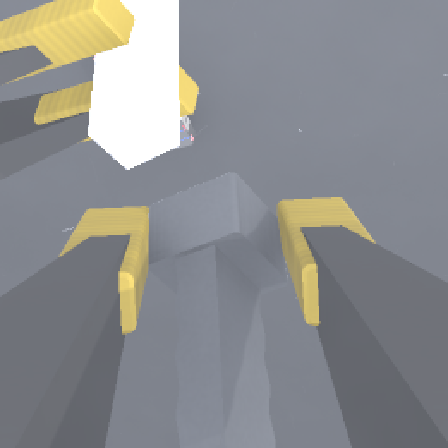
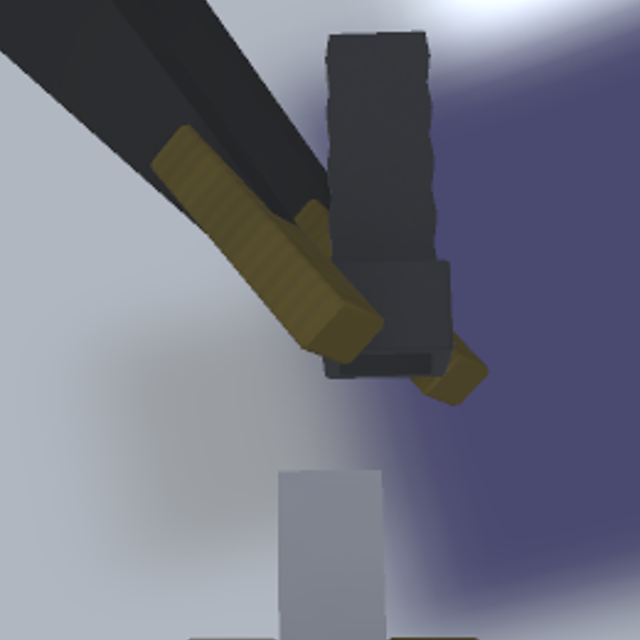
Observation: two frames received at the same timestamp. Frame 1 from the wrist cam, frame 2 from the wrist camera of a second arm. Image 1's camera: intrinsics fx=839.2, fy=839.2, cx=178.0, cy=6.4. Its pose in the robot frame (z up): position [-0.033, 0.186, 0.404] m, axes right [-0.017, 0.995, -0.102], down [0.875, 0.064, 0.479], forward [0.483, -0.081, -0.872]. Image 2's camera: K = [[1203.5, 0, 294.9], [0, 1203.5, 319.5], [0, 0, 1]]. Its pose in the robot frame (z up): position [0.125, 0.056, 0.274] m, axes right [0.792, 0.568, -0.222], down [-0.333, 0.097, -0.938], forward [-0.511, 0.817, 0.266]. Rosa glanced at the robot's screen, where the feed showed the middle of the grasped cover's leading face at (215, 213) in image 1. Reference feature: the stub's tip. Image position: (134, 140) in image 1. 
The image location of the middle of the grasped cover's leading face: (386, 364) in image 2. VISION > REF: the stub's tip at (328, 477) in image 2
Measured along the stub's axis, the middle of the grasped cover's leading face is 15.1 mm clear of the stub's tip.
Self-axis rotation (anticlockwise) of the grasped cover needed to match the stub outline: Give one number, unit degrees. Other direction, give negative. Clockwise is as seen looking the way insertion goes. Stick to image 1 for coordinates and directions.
3

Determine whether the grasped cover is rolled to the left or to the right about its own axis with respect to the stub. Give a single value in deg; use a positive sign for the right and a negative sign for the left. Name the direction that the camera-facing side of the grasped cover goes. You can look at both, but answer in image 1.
3

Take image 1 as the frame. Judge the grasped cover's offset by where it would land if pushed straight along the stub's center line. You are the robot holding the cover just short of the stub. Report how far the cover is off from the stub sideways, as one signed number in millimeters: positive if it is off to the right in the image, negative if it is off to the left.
+13.0 mm

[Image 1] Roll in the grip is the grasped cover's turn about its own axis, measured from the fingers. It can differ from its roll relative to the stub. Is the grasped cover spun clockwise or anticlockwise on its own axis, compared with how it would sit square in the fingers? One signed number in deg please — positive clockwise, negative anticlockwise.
-29

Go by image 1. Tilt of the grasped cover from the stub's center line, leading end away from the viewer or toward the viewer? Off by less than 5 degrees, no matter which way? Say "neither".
neither

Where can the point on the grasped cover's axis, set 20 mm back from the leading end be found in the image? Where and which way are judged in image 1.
(221, 335)

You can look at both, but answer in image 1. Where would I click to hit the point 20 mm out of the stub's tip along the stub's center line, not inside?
(129, 241)

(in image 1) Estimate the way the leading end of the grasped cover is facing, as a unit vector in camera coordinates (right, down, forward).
[-0.01, -0.63, 0.77]

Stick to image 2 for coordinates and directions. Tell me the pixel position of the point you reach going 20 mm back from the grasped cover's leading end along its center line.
(381, 210)

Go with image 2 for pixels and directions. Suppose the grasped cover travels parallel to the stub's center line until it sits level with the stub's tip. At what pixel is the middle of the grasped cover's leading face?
(390, 488)

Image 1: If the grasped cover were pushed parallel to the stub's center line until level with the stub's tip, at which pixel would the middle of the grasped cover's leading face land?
(211, 140)
